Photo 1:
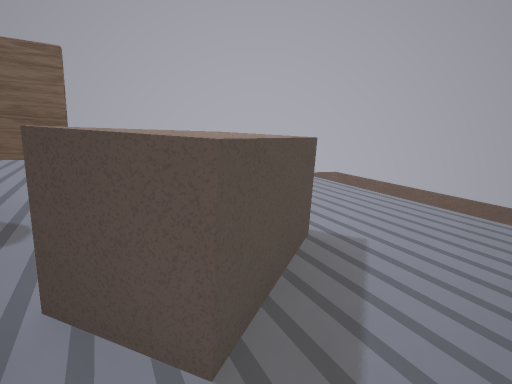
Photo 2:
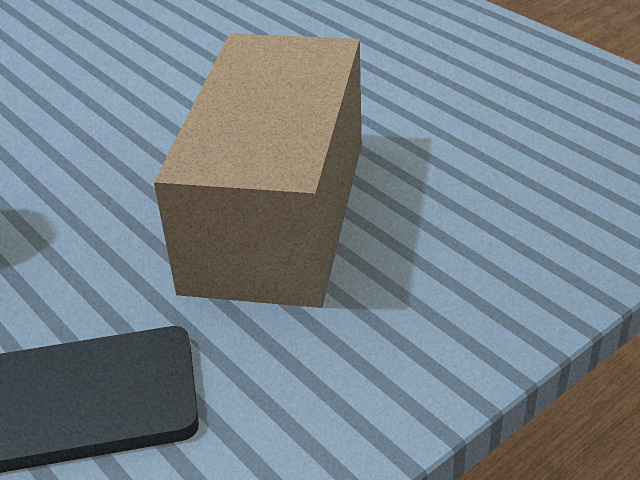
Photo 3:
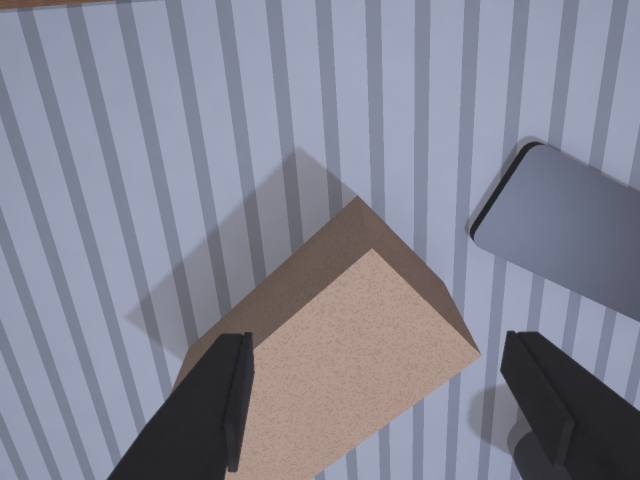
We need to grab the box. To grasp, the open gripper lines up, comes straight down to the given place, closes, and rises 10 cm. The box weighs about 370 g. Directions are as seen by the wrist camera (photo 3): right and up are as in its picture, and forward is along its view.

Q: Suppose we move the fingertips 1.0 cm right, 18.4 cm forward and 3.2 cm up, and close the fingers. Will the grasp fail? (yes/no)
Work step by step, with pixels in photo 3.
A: Open fingertips: (313, 225) and (403, 225)
Their height above the table: 4.8 cm
Way in: clear.
The fingers overlap it by 4.1 cm from their tips.
They only catch its edge, so the first finger pushes it aside.
Answer: yes

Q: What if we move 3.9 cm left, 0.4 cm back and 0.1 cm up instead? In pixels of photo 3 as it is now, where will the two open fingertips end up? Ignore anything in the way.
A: (62, 353) and (321, 351)

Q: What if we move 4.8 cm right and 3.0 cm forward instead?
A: (443, 326) and (635, 325)

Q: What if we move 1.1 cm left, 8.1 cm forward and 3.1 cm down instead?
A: (252, 384) and (392, 383)
